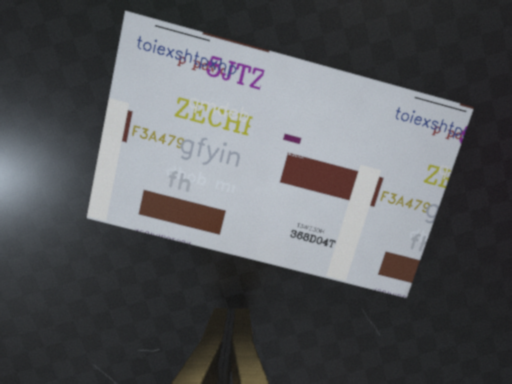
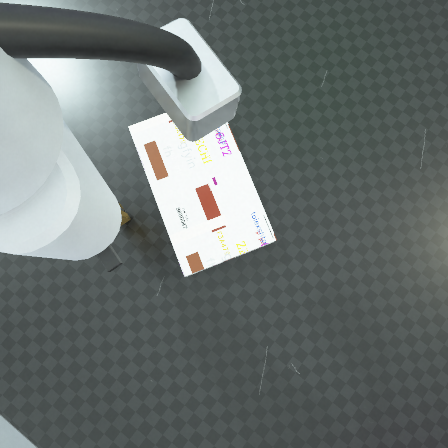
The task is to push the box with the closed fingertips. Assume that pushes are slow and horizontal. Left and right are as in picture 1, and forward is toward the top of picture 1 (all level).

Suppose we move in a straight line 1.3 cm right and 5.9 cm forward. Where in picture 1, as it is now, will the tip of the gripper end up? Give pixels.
[258, 199]

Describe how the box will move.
It slides along with almost no turn.
